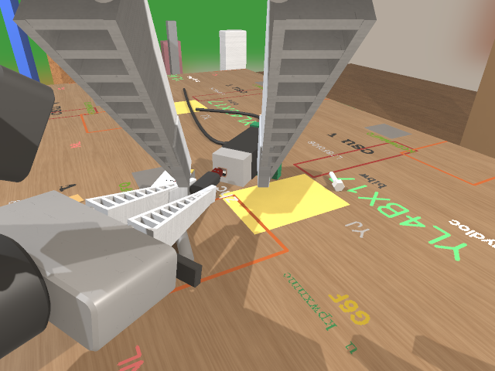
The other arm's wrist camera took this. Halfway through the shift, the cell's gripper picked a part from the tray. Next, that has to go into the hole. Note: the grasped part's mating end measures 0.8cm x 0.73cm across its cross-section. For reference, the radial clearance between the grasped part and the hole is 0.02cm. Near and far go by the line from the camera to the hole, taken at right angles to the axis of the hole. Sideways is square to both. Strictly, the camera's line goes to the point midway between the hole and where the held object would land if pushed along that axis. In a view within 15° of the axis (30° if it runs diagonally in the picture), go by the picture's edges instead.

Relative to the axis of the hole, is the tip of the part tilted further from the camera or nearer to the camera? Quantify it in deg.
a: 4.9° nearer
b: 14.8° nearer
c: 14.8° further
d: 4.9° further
d
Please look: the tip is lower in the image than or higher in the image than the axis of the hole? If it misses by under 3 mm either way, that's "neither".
neither
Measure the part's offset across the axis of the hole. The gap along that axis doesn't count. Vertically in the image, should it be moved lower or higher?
Lower
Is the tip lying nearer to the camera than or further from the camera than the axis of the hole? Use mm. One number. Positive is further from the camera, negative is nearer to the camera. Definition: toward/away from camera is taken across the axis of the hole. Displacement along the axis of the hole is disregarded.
-1.8
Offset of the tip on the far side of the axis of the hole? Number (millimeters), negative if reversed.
-1.8
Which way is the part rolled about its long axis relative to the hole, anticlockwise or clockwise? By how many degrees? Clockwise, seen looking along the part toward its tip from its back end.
Hard to tell from this view: probably between 14.0° clockwise and 22.0° anticlockwise. I'd look again from closer, or from another side.
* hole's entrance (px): (222, 172)
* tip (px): (219, 172)
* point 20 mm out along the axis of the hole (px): (211, 180)
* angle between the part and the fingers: 10.4°
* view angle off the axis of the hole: 39.2°
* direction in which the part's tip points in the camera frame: [0.36, -0.41, 0.84]
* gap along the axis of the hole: 6.0 mm
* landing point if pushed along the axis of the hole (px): (222, 169)
